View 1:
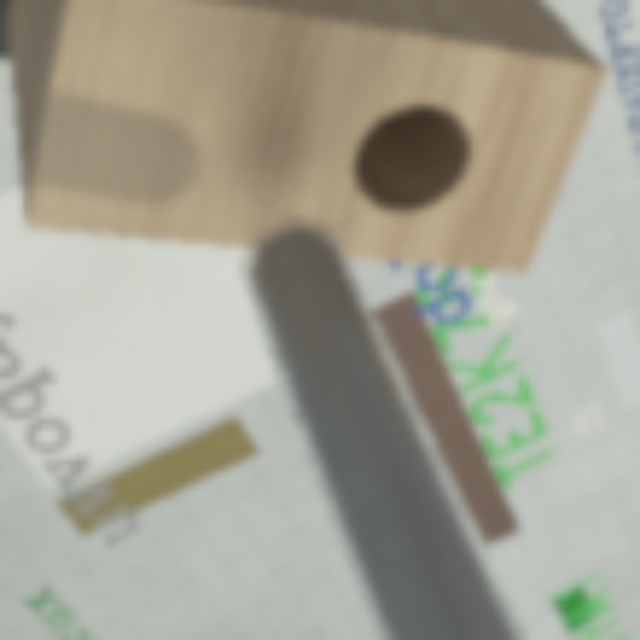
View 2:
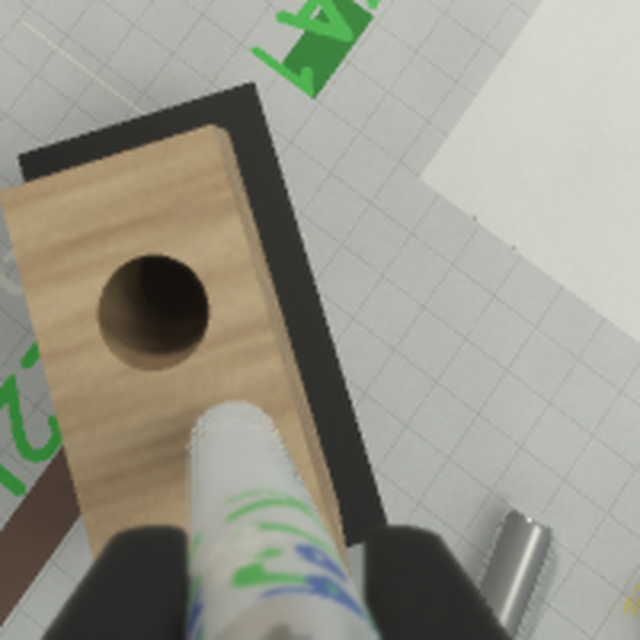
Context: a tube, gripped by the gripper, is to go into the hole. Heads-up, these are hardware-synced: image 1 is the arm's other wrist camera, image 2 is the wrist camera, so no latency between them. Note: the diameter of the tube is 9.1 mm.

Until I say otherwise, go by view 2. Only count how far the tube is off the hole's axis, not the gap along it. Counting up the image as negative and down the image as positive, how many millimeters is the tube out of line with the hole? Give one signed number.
+11 mm
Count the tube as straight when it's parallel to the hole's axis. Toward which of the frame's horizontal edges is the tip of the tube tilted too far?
Toward the bottom edge
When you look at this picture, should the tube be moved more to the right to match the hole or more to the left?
left
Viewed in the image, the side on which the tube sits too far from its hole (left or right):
Right
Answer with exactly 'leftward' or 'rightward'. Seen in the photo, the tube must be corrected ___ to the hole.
leftward
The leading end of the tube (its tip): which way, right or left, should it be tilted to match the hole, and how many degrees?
Right, 4°
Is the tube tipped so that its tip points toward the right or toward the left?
Its tip points toward the left.
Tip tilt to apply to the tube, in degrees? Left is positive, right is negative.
-4°
